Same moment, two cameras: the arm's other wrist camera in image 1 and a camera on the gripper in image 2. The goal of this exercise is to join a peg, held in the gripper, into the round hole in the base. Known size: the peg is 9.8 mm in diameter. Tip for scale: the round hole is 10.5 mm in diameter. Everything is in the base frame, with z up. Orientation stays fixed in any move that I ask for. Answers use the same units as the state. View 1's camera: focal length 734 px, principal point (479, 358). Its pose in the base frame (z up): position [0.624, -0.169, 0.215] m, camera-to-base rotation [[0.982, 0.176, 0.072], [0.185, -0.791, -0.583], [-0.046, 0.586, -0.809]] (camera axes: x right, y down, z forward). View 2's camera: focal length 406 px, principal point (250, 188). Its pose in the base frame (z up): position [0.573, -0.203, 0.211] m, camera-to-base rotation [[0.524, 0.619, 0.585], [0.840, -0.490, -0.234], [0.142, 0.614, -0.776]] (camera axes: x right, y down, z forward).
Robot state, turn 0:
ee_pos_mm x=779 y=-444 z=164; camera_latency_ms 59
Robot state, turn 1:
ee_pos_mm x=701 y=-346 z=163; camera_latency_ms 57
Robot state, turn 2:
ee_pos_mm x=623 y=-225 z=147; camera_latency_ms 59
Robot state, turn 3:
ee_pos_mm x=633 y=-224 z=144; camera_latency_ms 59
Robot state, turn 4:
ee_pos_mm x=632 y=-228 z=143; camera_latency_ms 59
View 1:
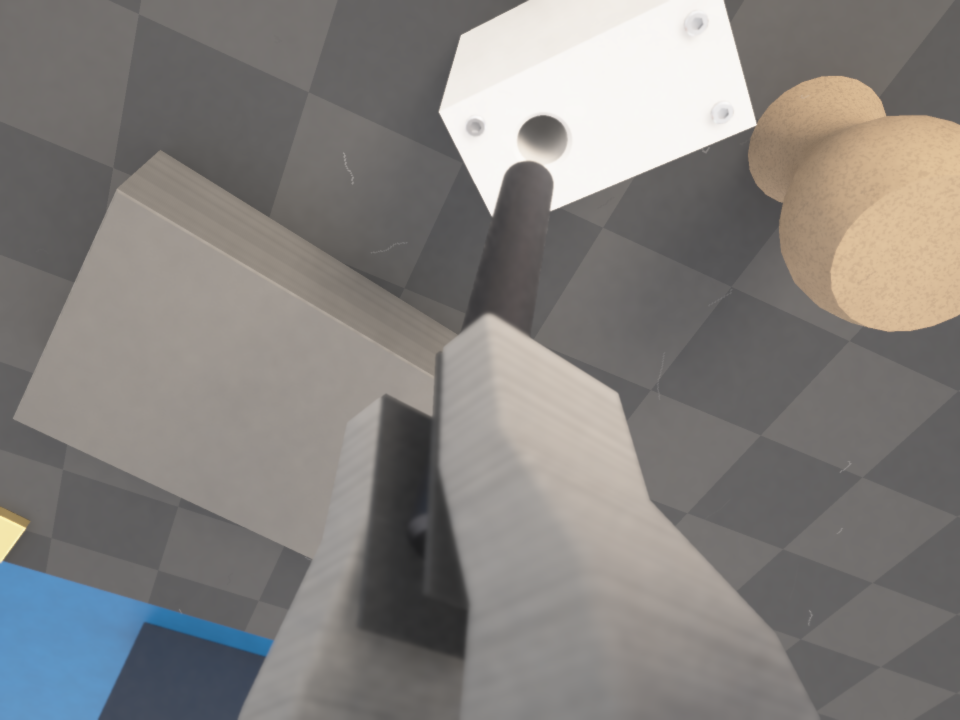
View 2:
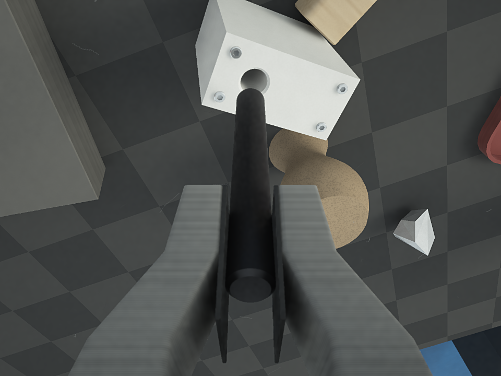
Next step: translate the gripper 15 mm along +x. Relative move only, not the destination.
x=15 y=0 z=0
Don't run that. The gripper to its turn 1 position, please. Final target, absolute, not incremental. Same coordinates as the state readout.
x=701 y=-346 z=163
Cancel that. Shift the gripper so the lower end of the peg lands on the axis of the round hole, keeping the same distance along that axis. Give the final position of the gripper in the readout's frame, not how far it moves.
x=634 y=-225 z=143
